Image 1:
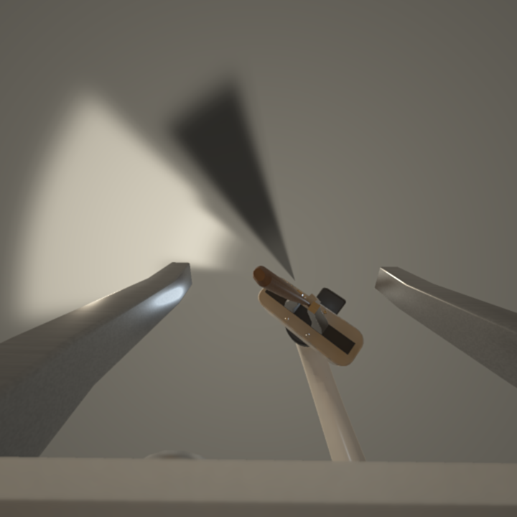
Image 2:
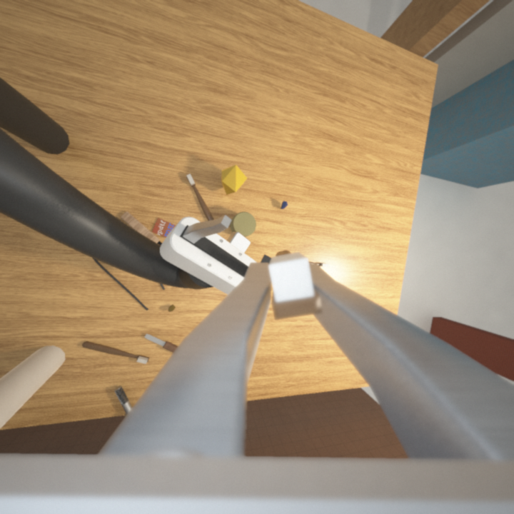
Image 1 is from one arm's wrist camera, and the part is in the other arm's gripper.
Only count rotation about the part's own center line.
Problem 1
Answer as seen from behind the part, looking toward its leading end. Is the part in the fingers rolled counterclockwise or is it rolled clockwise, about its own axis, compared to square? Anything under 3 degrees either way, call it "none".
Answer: Counterclockwise

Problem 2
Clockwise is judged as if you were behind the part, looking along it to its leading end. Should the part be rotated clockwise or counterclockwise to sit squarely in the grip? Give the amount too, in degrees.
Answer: 13 degrees clockwise

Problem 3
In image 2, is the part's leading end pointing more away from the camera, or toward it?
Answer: Away
